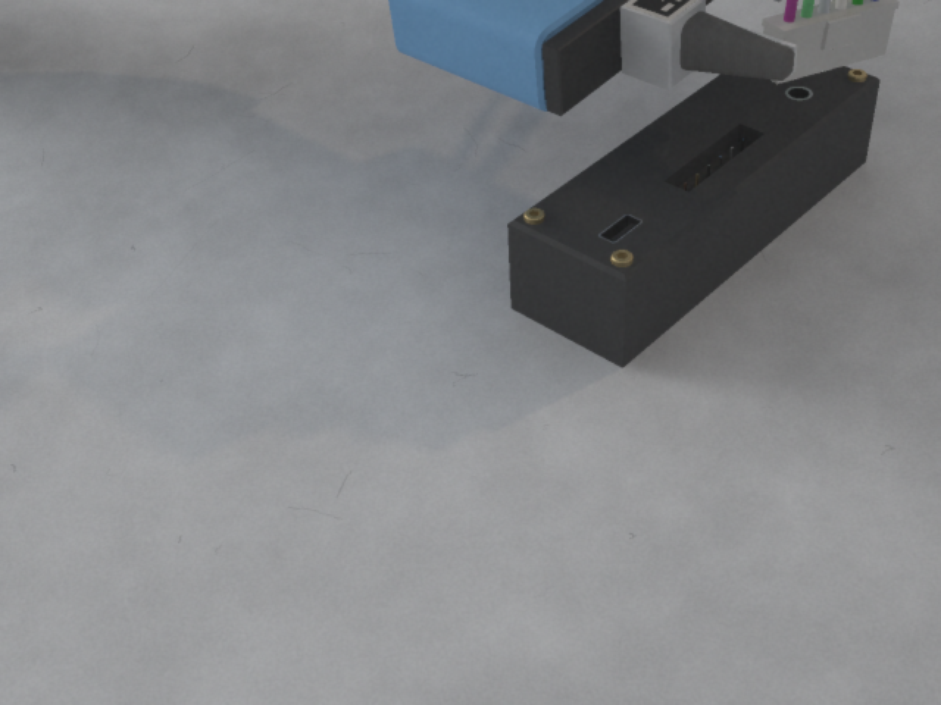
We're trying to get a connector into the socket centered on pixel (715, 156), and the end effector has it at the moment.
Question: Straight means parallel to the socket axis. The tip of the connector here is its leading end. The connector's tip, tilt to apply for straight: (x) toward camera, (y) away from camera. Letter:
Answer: y
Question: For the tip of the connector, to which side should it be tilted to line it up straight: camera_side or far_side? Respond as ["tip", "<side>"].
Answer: ["tip", "far_side"]
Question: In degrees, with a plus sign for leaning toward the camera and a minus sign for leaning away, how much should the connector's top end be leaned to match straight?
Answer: +4.0°
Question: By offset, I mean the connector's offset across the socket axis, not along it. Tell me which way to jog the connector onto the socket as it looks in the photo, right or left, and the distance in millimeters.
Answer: Left, 27 millimeters
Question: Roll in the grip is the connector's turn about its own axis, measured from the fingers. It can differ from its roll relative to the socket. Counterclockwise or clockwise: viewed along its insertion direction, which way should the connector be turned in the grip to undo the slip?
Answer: It should be turned counterclockwise in the grip.
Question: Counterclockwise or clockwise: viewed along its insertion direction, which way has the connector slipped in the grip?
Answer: It has slipped clockwise in the grip.
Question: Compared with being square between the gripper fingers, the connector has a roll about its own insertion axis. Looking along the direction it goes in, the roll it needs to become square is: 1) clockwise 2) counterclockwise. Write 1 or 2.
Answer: 2
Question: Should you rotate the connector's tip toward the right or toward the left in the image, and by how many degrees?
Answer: Toward the right, 2.8°
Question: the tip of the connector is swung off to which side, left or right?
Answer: left
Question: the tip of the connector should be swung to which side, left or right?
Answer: right
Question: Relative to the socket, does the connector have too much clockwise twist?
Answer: Yes.
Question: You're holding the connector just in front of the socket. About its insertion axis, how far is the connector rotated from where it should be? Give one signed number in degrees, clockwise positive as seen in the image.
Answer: +18.4°
